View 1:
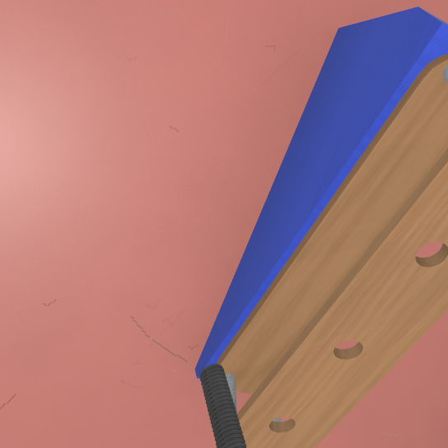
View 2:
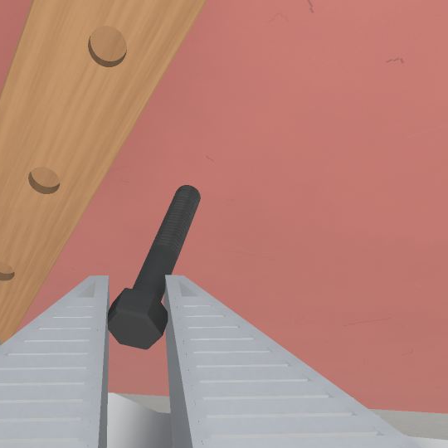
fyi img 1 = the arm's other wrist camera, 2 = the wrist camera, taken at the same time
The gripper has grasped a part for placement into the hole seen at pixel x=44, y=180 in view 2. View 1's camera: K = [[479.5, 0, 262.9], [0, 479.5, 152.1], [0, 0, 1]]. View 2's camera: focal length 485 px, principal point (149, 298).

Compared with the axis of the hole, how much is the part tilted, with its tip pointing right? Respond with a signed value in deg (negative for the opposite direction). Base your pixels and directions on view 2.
14
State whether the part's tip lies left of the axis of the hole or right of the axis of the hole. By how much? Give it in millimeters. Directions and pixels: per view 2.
Right, 33.4 mm
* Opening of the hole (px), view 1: (348, 349)
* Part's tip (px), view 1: (211, 371)
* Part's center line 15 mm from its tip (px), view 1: (227, 432)
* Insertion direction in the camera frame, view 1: [-0.08, -0.50, 0.86]
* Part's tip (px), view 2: (188, 195)
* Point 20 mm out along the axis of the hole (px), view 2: (25, 234)
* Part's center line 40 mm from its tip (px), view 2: (135, 321)
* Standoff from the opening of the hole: 3.1 mm
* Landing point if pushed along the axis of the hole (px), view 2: (188, 187)
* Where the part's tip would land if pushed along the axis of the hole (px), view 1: (211, 360)
